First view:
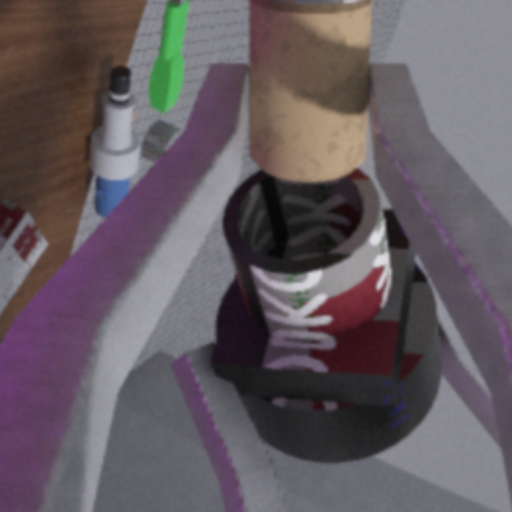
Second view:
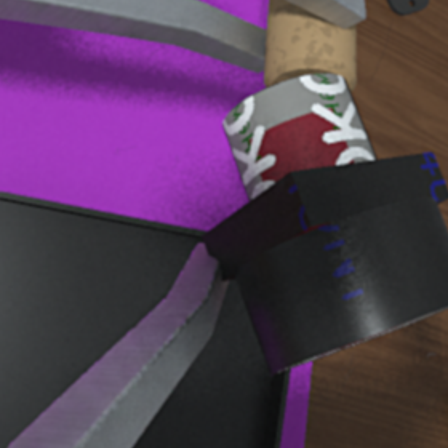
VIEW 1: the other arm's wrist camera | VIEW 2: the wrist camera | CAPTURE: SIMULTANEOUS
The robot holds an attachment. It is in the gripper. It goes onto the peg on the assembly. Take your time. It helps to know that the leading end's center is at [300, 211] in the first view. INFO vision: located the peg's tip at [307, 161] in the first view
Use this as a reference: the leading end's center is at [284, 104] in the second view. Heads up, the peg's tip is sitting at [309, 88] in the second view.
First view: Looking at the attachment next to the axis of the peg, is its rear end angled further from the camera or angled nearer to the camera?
further
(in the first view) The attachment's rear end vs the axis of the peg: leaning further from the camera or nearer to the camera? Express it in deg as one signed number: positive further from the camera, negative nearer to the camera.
21
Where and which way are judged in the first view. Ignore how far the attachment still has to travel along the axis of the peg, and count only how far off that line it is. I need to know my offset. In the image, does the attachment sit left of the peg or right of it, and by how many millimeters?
Left of it, 1 mm
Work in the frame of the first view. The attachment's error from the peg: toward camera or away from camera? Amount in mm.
Toward camera, 8 mm.
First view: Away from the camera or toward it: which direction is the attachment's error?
Toward the camera.
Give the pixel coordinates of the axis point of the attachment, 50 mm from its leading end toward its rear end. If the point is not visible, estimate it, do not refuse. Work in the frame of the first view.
[331, 347]
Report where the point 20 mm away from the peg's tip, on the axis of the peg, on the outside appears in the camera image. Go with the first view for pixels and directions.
[305, 245]
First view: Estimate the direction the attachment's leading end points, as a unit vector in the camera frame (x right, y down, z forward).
[-0.14, -0.78, -0.60]
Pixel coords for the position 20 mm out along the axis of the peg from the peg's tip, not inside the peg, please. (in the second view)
[308, 157]
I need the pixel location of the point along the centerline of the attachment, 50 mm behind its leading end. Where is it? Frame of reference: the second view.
[355, 291]
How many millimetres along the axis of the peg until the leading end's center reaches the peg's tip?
8 mm
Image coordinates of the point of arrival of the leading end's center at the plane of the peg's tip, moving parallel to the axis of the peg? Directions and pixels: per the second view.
[285, 78]
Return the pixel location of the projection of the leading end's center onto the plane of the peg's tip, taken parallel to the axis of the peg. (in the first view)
[301, 176]
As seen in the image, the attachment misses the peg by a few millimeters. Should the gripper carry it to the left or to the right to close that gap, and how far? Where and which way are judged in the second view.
To the right, 6 mm
